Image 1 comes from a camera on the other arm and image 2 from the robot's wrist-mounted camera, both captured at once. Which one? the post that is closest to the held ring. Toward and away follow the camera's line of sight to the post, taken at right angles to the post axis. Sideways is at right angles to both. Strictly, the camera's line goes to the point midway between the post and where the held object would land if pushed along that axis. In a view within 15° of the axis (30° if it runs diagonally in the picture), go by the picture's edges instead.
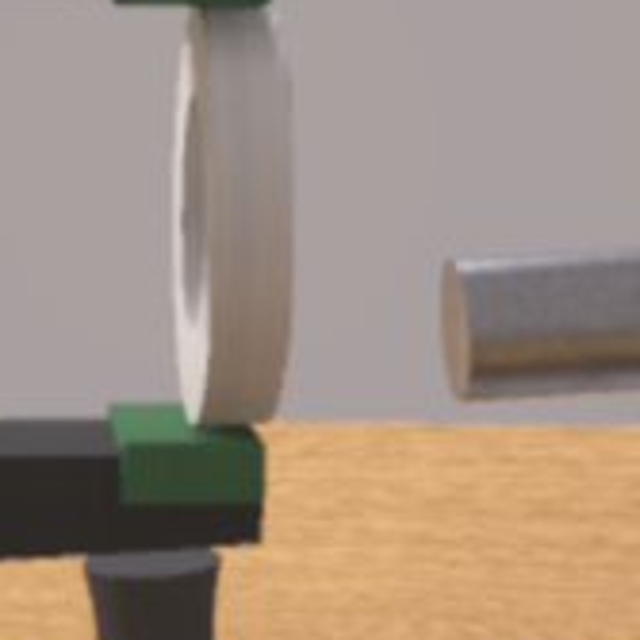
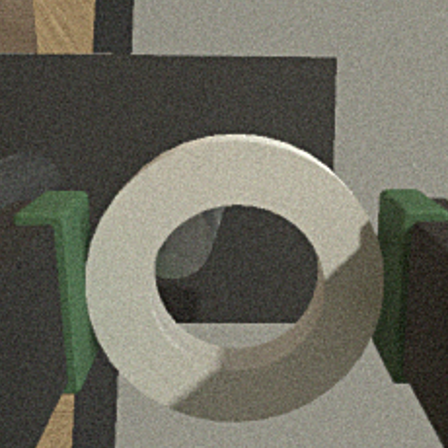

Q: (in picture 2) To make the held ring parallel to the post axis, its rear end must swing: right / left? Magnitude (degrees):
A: Left, 3°
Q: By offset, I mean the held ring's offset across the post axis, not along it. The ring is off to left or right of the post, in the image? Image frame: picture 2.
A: Right
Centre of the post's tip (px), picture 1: (454, 330)
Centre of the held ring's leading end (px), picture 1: (267, 215)
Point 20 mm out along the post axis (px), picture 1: (273, 341)
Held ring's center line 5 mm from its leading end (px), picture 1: (221, 214)
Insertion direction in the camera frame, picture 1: [0.99, -0.06, 0.10]
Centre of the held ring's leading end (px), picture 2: (237, 273)
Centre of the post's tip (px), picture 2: (170, 239)
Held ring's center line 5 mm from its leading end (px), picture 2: (237, 283)
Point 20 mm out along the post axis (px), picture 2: (152, 272)
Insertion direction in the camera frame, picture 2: [-0.02, -0.28, 0.96]
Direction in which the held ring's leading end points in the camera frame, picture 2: [-0.09, -0.29, 0.95]
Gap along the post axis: 20.0 mm
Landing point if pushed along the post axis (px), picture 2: (242, 240)
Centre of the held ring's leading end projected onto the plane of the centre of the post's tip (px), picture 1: (448, 204)
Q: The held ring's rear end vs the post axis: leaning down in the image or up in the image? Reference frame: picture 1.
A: Up
